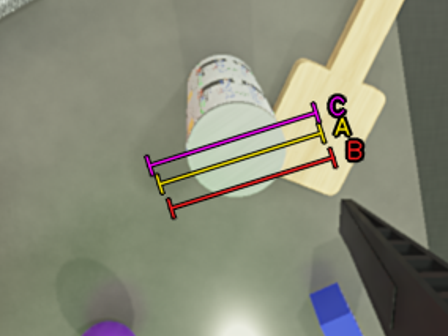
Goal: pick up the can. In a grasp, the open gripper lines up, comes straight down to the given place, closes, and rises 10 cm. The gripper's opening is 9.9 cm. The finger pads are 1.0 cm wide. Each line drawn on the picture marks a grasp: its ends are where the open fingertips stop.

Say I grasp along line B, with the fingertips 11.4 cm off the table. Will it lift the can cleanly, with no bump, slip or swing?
No
